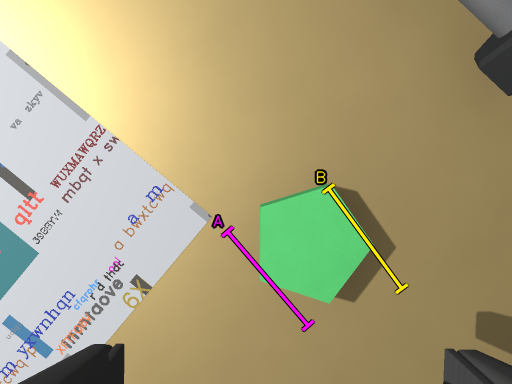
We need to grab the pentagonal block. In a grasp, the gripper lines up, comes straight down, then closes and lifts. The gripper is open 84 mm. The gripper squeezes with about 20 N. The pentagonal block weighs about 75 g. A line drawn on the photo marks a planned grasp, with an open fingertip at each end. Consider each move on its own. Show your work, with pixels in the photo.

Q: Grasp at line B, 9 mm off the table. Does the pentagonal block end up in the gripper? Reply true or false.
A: Open fingertips: (328, 188) and (401, 288)
Way in: a finger hits the pentagonal block at (333, 187).
Answer: false

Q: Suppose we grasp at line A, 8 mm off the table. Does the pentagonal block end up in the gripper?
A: Open fingertips: (227, 231) and (308, 325)
Way in: clear.
The fingers overlap it by 14 mm from their tips.
They meet a corner or a slope.
That's too steep for friction to hold.
Answer: No.
